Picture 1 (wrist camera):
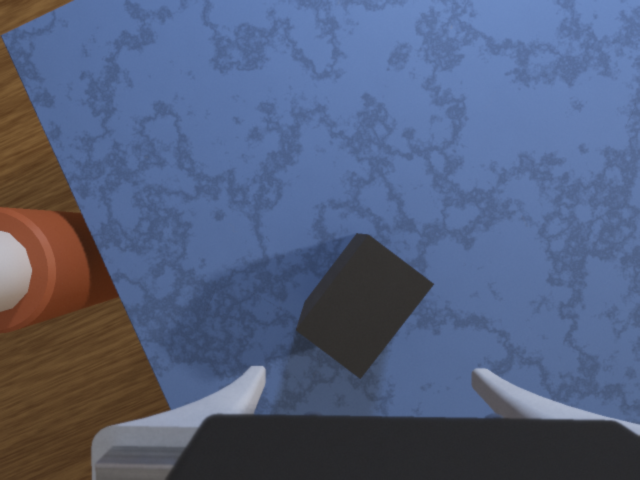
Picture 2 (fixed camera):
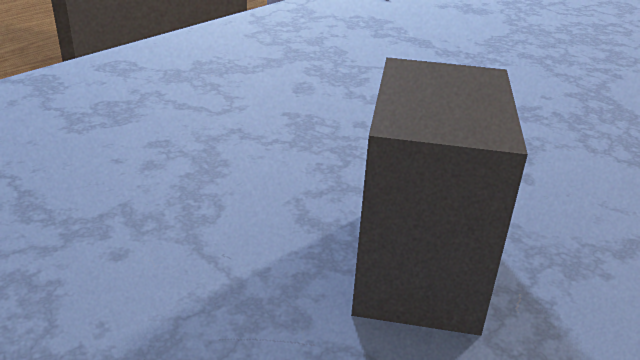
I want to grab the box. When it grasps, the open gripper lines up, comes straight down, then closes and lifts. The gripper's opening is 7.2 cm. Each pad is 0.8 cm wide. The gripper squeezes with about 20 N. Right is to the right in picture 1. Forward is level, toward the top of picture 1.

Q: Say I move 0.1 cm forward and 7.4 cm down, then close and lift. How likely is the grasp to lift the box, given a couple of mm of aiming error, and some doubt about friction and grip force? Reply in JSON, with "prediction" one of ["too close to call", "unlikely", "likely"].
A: {"prediction": "too close to call"}

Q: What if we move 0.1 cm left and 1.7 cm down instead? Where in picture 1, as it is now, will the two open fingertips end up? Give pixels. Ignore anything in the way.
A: [271, 356] and [450, 358]

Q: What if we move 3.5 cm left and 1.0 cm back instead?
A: [168, 402] and [371, 405]

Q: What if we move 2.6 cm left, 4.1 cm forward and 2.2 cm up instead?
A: [156, 267] and [414, 268]

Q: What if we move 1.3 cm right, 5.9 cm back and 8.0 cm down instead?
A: [312, 412] and [431, 414]

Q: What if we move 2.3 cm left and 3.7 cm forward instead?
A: [198, 272] and [405, 273]

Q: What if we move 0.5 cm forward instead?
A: [265, 362] and [471, 364]

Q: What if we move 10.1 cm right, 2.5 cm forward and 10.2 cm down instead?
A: [447, 269] and [557, 270]
